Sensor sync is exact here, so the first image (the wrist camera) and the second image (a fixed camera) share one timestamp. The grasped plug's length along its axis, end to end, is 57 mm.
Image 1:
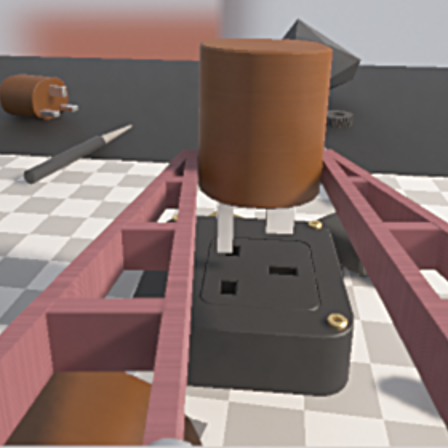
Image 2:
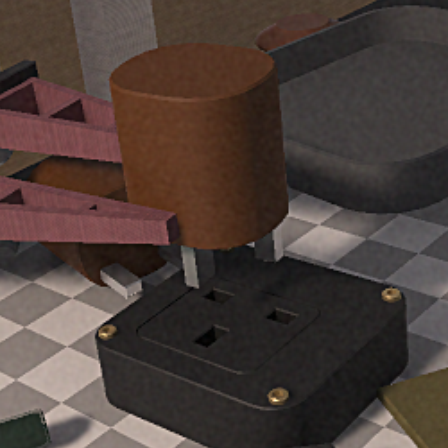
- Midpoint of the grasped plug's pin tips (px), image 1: (254, 231)
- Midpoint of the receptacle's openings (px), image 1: (259, 268)
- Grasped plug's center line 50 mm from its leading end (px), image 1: (262, 68)
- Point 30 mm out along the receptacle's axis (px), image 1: (262, 182)
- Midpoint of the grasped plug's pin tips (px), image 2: (216, 266)
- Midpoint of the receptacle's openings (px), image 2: (227, 322)
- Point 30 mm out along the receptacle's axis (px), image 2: (215, 224)
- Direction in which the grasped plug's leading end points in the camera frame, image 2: [0.11, 0.88, 0.46]
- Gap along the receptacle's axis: 15 mm
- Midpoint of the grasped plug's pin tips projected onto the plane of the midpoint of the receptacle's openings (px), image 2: (222, 314)
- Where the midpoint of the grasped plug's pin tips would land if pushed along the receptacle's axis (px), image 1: (252, 274)

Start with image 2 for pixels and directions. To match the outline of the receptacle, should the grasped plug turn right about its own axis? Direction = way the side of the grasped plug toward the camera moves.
No

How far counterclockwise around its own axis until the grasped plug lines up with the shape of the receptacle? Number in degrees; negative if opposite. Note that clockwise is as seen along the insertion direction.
-6

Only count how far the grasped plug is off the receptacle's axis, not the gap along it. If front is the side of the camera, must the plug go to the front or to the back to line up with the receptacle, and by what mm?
To the front, 4 mm.

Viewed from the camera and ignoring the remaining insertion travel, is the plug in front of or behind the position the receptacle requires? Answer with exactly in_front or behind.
behind

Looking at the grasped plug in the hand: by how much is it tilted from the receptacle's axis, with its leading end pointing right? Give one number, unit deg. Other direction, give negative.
0

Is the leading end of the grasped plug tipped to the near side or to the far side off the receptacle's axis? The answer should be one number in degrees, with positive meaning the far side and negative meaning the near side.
+1
